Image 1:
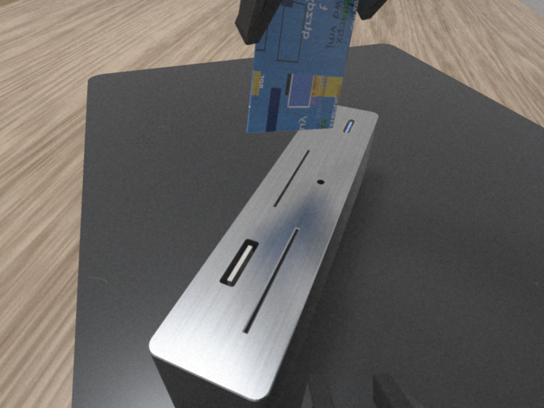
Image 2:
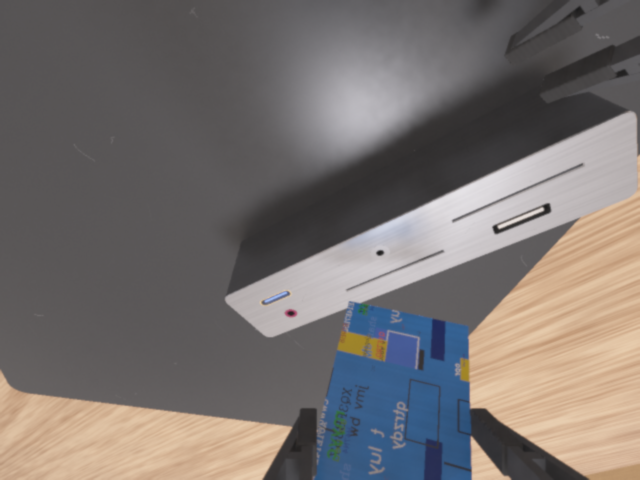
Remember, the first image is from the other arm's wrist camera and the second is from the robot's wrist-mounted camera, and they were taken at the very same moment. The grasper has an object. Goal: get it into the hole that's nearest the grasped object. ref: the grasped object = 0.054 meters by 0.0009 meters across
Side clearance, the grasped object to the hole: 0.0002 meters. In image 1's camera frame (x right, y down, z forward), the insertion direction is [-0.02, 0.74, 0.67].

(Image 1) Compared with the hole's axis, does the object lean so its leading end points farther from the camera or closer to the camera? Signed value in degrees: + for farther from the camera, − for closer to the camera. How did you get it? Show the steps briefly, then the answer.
If it were straight, the object would be seen about 60° from end-on
It's seen about 77° from end-on
Its rear end leans 77 - 60 = 17° farther from the camera, so its leading end points closer to the camera
=> -17

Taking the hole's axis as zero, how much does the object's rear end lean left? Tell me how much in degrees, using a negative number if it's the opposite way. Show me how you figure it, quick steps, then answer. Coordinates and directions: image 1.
Leading end at (293, 130)
50 mm back along its center line: (311, 12)
If it were straight, that would be at (301, 15)
The difference has a component of 10.7 px right
At about 2.49 px/mm, that's 10.7 / 2.49 = 4.3 mm
Its rear end leans asin(4.3 / 50) = 5° that way, so its leading end points left
=> -5

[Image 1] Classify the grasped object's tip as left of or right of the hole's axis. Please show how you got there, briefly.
Leading end at (293, 130), hole at (293, 175)
Gap along the axis ≈ 27.5 mm
Pushed straight in, it lands at (290, 176)
Its miss has a component of 2.8 px left
Scale that way ≈ 1.88 px/mm
Offset = 2.8 / 1.88 = 1.5 mm
=> left

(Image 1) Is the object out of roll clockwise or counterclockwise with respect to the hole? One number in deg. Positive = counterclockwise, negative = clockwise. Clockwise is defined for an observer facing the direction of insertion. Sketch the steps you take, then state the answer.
Across its leading end, its midline runs from (249, 132) to (330, 128)
Matched to the hole, that would run from (274, 140) to (307, 122)
So it's rolled about 31° clockwise
=> -31
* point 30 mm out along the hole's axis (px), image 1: (297, 124)
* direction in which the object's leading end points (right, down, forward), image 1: [-0.13, 0.90, 0.43]
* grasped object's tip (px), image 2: (406, 313)
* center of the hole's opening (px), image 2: (392, 271)
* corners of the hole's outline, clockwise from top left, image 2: (347, 289), (440, 251), (441, 252), (348, 290)
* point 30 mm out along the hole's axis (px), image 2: (403, 317)
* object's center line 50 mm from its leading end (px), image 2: (393, 429)
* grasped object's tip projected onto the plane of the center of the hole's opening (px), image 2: (396, 271)

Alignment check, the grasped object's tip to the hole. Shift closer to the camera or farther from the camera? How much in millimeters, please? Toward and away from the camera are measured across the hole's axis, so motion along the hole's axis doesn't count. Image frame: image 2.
closer, 0.6 mm
